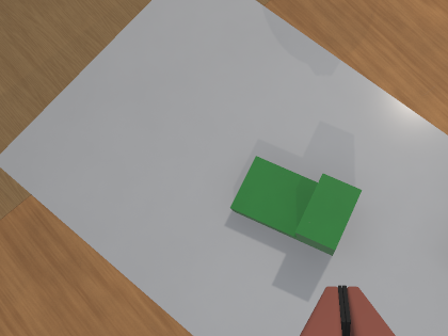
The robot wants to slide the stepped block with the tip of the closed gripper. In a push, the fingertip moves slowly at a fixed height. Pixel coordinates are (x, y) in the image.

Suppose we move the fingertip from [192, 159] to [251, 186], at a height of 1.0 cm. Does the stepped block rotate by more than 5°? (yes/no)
no
